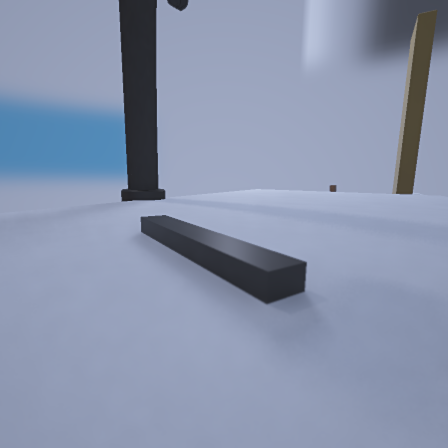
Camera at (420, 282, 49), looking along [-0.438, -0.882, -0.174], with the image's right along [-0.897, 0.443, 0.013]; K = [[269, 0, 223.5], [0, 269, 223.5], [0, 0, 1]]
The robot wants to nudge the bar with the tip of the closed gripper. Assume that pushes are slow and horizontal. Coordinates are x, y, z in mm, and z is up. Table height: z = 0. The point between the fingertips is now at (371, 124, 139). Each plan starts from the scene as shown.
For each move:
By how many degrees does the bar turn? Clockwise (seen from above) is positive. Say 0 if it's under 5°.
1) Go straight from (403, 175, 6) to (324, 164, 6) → -30
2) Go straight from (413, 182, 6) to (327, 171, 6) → -27
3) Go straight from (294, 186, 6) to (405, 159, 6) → 43
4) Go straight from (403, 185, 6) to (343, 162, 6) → -19
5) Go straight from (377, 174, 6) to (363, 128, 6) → -11
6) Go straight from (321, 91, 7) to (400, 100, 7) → -36
